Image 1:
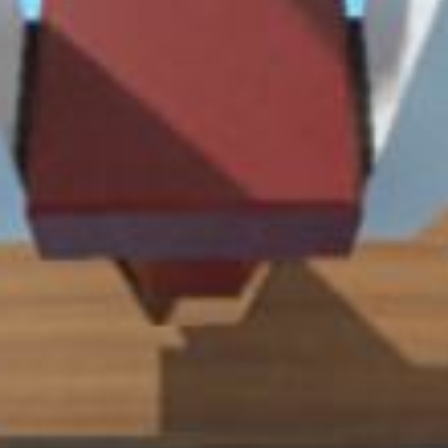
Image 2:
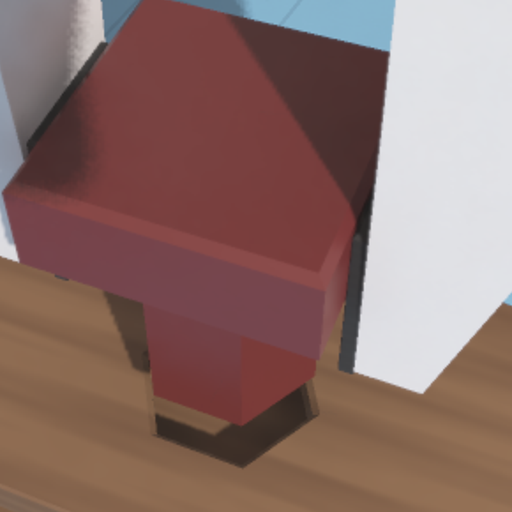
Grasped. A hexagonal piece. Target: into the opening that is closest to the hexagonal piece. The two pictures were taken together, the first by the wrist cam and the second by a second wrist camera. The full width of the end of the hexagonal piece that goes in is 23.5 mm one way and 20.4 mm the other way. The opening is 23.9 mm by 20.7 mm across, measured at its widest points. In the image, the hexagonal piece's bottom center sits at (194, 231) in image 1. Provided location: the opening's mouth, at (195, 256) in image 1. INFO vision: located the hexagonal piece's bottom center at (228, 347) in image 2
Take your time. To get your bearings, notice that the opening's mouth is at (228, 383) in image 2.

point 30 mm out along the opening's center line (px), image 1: (194, 157)
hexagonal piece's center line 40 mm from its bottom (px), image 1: (193, 69)
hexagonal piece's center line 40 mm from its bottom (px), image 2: (223, 121)
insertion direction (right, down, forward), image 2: [0.04, 0.65, 0.76]
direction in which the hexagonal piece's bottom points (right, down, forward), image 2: [0.04, 0.65, 0.76]
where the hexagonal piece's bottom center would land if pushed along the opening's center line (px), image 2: (229, 383)
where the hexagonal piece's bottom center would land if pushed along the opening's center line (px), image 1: (195, 256)
